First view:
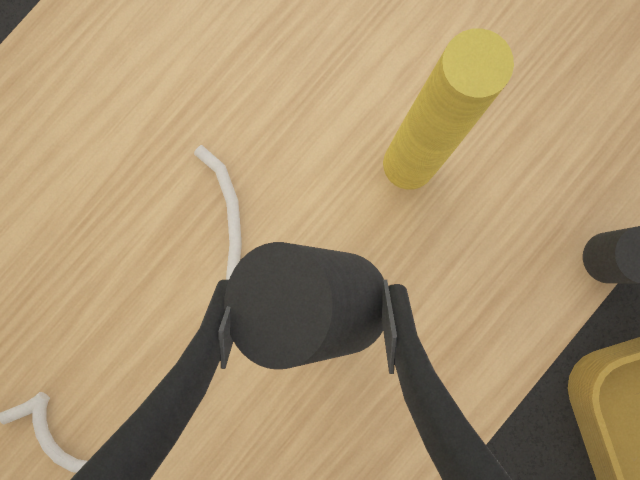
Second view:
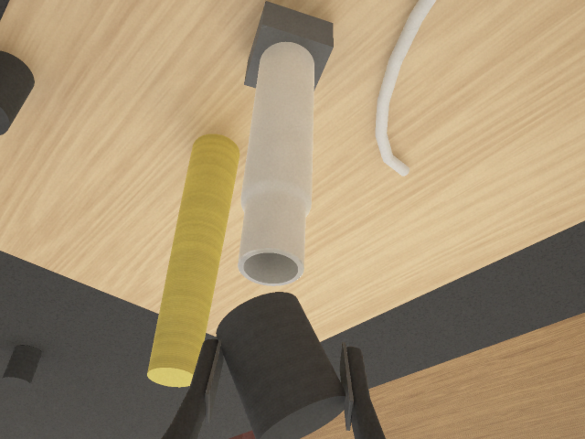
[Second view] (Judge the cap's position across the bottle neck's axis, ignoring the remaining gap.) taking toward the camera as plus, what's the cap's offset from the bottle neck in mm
-3.9 mm

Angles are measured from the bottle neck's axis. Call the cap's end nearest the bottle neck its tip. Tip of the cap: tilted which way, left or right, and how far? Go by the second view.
26° to the left

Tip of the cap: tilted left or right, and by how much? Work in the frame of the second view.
Left by 26°

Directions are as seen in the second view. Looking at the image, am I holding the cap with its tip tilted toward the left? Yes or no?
Yes

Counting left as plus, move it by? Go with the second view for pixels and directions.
-2.2 mm
